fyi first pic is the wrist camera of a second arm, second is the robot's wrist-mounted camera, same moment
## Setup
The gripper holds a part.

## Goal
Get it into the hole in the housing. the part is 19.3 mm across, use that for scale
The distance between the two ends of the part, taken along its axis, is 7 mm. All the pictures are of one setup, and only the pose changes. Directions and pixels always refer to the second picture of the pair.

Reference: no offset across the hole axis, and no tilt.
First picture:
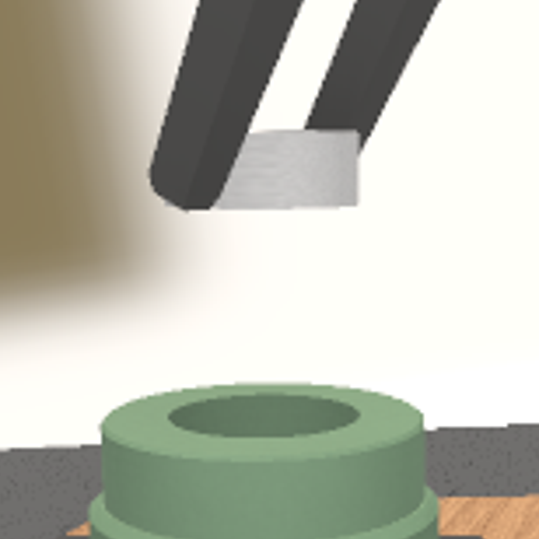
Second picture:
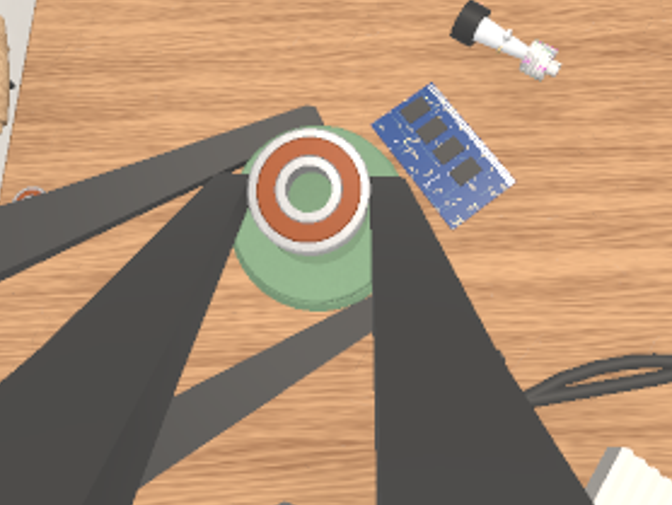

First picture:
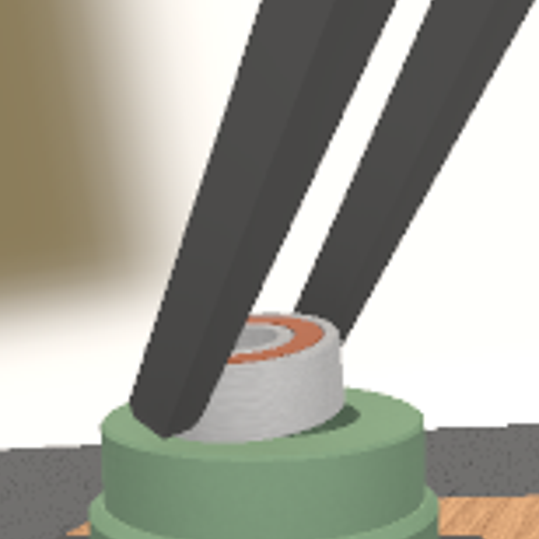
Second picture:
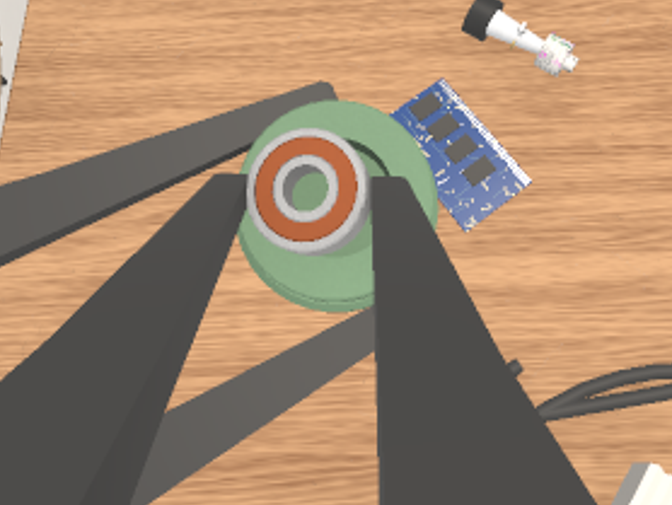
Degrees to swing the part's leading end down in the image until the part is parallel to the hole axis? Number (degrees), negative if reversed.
0

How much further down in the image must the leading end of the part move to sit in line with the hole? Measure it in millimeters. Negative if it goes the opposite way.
-0.1

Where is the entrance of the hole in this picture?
(335, 195)

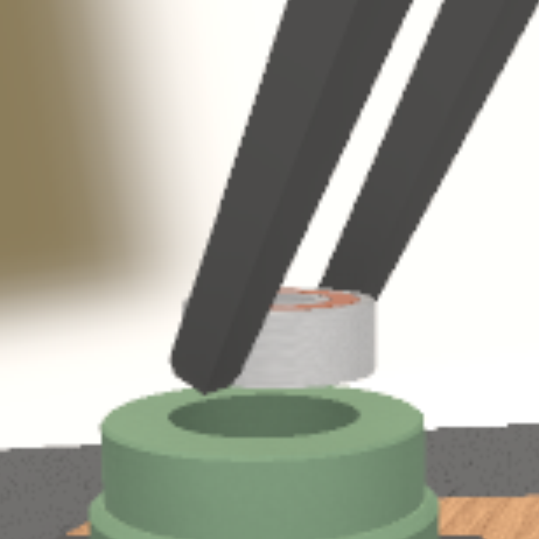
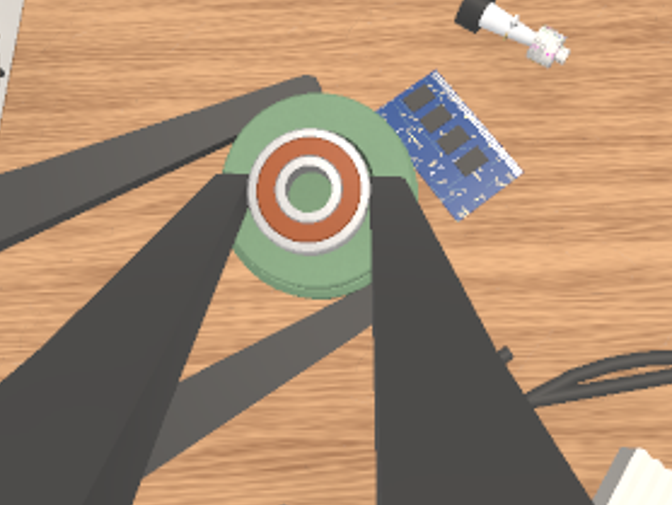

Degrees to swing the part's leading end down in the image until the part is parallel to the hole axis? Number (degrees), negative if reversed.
0

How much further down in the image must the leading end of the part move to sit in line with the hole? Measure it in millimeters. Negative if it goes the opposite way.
-2.2

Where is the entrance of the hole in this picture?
(316, 186)

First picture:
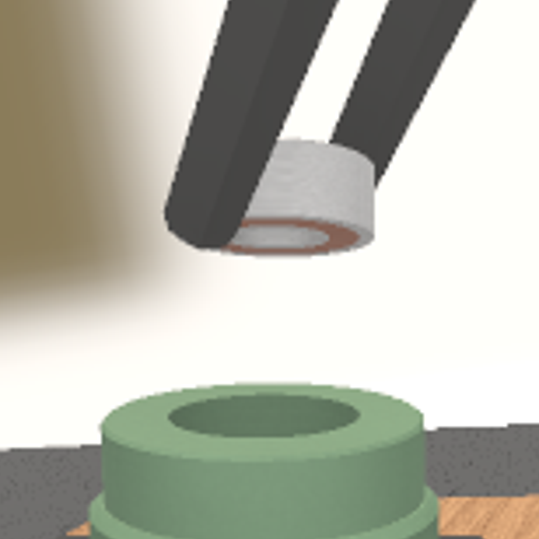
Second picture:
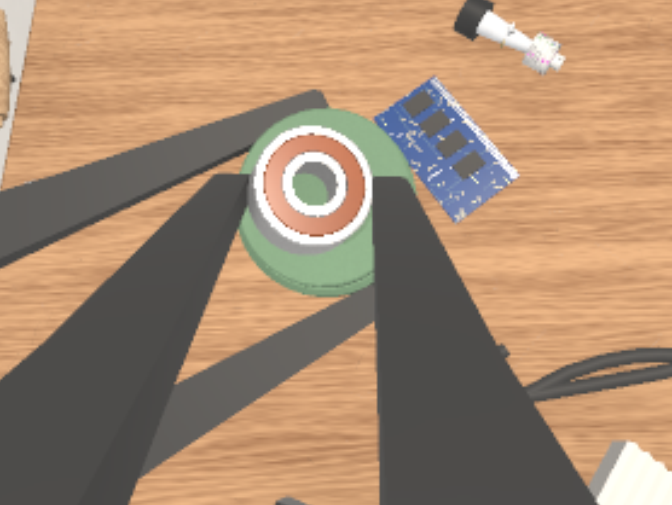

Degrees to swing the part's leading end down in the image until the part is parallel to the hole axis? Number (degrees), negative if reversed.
-7

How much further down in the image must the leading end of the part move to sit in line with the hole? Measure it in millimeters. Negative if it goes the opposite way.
-2.7

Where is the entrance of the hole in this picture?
(324, 193)
